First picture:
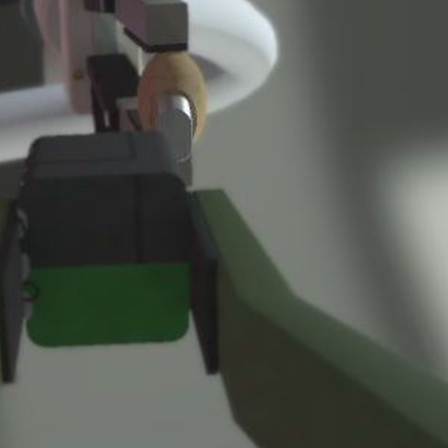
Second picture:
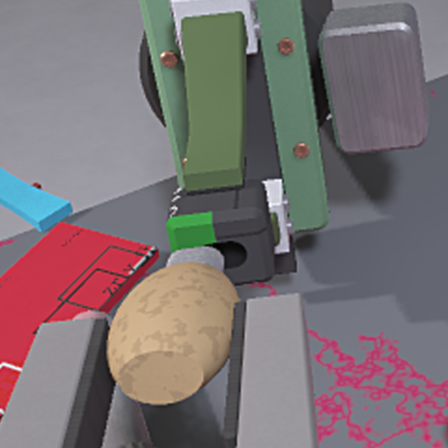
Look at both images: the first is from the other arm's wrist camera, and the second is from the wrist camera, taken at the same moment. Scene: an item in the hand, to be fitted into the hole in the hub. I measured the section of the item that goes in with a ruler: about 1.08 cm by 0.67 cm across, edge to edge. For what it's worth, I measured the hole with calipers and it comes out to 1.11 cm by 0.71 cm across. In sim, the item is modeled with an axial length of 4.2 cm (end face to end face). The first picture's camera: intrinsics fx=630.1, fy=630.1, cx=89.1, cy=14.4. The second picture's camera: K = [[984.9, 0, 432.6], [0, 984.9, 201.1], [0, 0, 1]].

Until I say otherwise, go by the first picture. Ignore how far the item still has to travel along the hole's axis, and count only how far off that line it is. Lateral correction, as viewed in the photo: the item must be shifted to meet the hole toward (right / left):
Left
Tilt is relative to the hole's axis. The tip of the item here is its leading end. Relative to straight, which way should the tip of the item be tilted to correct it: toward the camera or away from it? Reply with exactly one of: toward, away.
away
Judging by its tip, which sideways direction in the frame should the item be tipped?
Right
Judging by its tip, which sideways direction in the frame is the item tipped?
Left
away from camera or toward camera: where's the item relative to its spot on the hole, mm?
away from camera, 3.3 mm
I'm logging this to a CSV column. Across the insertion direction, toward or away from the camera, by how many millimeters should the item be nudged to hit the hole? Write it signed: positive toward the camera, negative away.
3.3
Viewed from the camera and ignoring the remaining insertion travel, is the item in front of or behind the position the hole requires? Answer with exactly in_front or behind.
behind
